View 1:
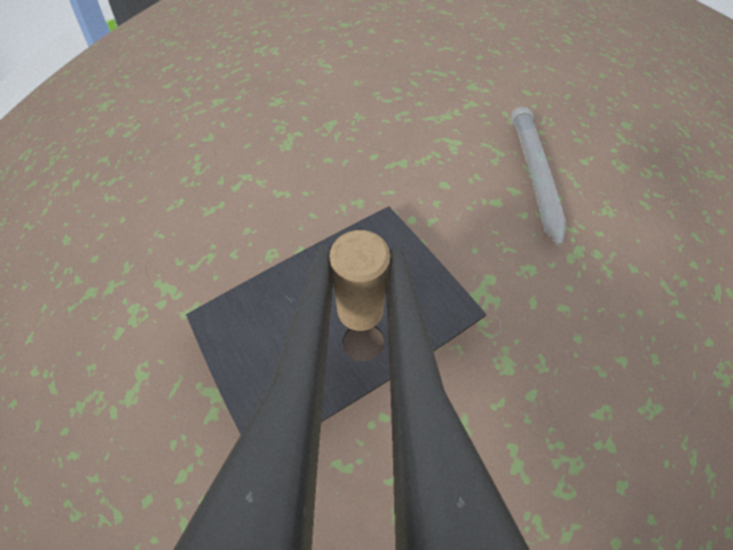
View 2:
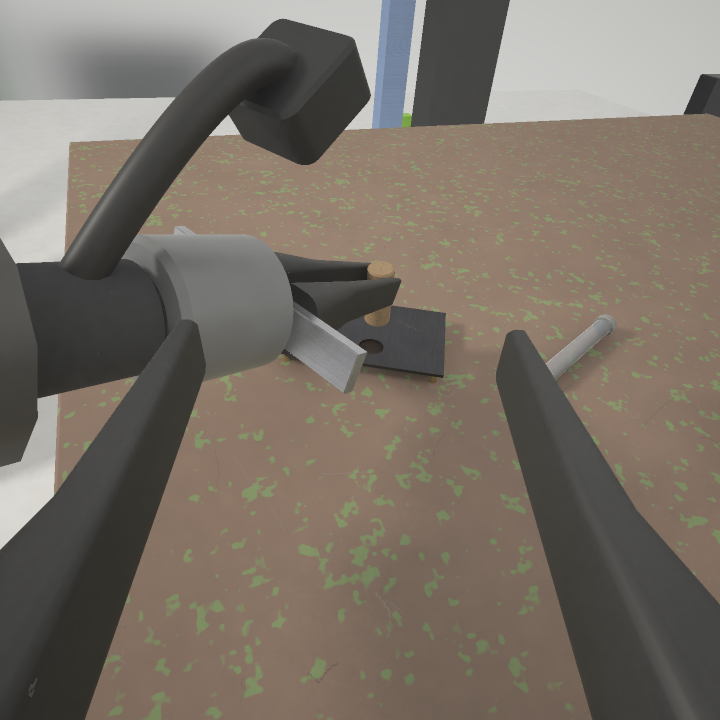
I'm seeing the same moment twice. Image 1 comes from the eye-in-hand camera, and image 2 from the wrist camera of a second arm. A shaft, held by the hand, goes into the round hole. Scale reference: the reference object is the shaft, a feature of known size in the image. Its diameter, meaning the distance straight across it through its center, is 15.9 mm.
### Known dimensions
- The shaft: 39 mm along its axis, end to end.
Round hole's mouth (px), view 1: (363, 341)
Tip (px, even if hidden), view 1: (360, 310)
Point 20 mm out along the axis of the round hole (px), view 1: (361, 318)
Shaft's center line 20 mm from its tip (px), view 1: (360, 284)
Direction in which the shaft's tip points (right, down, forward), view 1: [-0.01, 0.47, 0.89]
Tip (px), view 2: (376, 319)
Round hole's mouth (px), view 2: (371, 346)
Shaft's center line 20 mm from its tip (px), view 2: (379, 293)
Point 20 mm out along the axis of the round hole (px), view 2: (373, 321)
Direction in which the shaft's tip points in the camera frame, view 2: [-0.04, 0.71, 0.70]
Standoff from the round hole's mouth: 20 mm
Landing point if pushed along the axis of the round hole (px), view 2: (374, 344)
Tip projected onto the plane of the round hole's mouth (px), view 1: (362, 333)
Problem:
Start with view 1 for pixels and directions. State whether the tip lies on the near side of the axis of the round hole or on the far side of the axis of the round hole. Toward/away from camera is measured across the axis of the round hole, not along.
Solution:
Far side
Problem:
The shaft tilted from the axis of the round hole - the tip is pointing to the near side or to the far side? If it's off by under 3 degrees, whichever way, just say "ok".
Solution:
Far side
